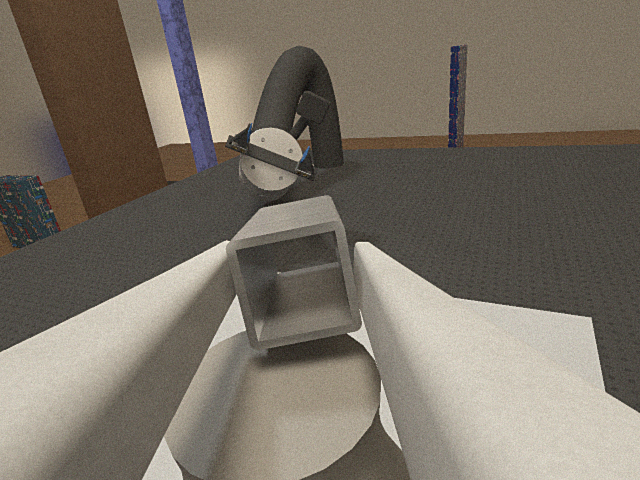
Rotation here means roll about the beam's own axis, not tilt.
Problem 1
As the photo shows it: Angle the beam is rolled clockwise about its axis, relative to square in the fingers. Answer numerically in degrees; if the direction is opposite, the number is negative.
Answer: -12

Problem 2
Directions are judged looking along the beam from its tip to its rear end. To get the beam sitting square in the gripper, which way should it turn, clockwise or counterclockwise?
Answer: Counterclockwise

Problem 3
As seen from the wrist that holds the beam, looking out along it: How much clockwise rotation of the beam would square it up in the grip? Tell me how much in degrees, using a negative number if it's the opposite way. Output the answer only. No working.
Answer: +12
